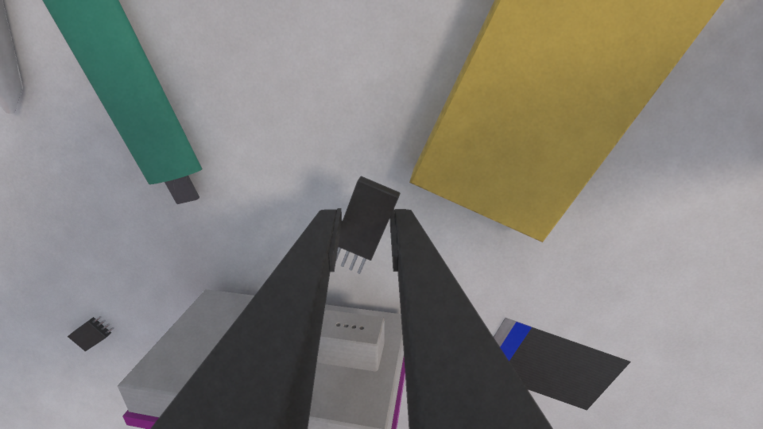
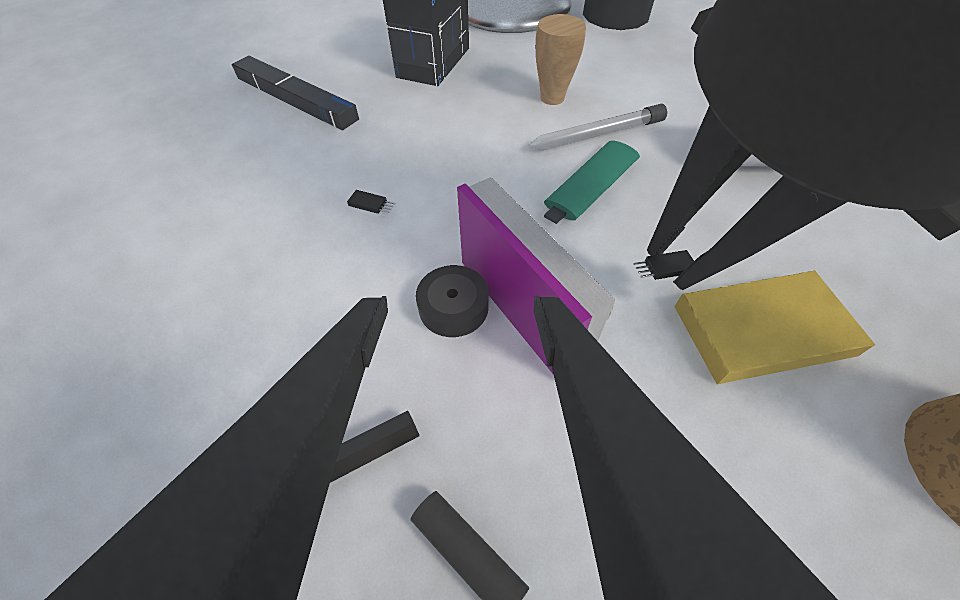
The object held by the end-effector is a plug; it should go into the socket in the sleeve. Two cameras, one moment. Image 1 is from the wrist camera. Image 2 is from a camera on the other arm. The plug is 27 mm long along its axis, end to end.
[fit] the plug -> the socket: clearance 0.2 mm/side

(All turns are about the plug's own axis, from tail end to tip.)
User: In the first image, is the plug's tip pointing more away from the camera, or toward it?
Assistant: Away
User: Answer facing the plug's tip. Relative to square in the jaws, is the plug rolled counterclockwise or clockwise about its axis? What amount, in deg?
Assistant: Counterclockwise, 12 deg
